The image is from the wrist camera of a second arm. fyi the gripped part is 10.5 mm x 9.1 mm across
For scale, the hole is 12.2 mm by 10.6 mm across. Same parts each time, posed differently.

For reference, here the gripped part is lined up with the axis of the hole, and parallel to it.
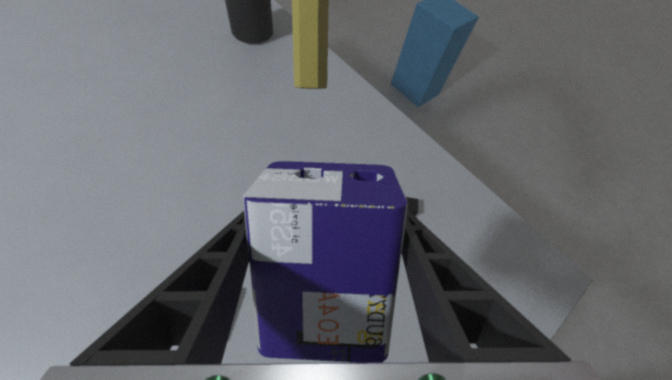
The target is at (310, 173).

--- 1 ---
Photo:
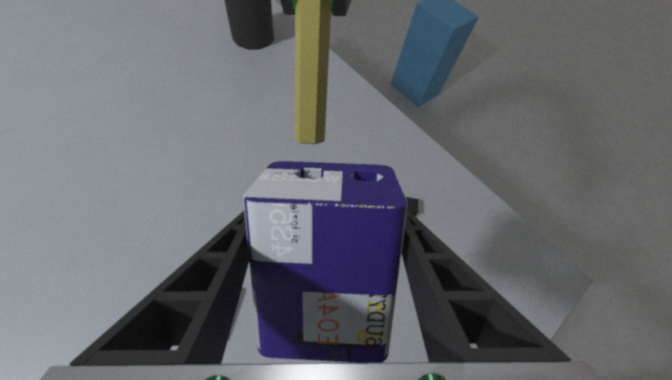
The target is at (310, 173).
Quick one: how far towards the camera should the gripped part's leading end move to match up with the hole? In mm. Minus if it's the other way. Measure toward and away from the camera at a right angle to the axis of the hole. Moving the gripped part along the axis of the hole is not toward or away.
2
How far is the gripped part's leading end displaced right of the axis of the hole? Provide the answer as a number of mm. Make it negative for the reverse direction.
0
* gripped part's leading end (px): (309, 141)
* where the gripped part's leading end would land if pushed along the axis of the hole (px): (309, 171)

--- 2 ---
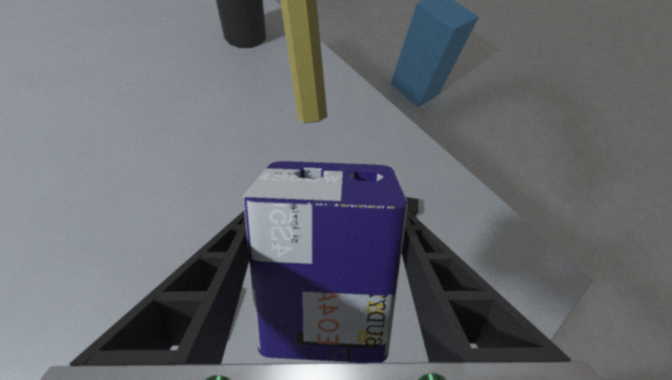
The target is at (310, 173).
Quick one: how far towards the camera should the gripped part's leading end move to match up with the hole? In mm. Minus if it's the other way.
7
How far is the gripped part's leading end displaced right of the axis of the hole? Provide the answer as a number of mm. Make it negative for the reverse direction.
1
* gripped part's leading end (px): (312, 118)
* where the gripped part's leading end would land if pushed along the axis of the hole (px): (312, 166)

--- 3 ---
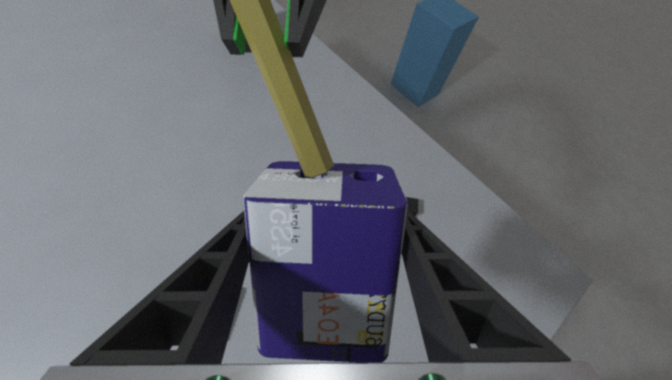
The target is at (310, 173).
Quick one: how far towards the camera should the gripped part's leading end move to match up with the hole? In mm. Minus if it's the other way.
-4
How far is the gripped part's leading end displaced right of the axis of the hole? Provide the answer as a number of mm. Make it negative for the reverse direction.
3
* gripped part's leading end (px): (320, 171)
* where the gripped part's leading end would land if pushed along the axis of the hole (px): (320, 176)

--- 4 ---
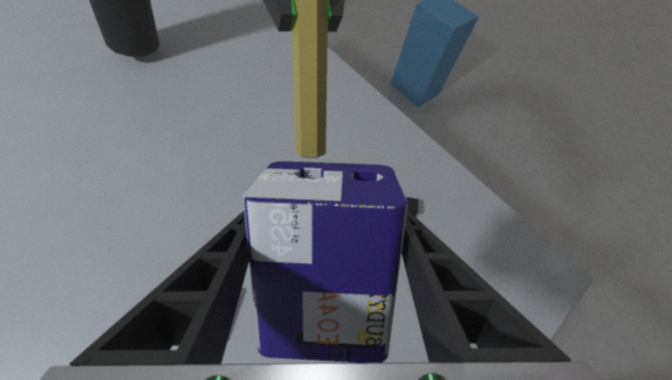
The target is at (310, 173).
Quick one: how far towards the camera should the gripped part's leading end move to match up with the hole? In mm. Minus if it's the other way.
2
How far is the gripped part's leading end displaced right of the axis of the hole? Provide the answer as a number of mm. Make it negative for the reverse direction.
0
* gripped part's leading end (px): (310, 154)
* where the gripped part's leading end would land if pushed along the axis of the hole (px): (310, 171)

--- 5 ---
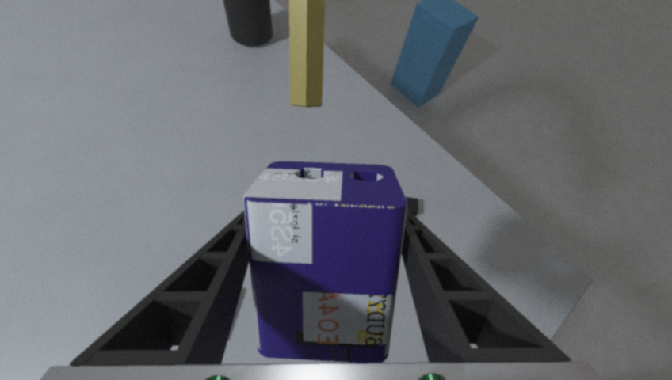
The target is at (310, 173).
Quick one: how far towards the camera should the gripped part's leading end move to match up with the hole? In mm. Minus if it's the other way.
-8
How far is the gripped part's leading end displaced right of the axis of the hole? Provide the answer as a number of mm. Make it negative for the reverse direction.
-1
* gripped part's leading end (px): (306, 105)
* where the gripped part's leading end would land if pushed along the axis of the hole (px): (306, 181)

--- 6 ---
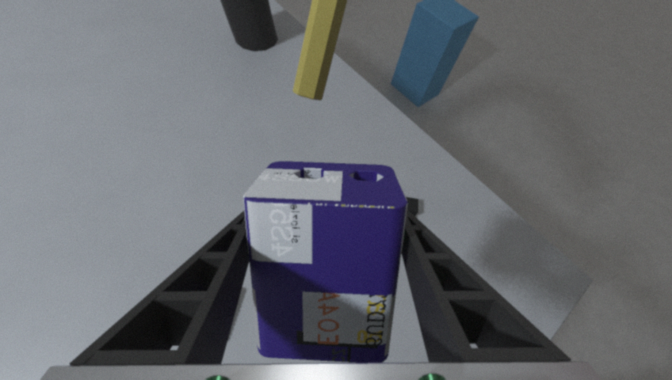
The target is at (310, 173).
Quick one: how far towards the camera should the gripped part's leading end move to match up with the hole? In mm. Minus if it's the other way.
8
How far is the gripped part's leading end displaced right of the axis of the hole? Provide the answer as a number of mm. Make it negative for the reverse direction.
-1
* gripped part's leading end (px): (307, 96)
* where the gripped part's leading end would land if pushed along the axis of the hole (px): (307, 165)

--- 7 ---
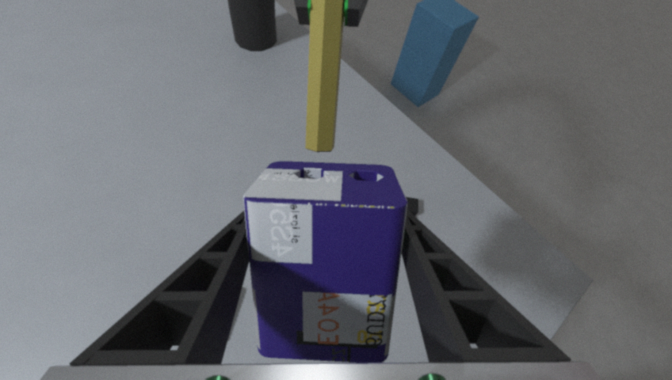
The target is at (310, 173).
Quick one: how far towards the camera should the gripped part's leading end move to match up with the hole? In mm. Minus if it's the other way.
1
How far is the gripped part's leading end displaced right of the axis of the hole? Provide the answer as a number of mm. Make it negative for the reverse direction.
3
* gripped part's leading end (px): (319, 148)
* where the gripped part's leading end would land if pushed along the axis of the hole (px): (319, 171)
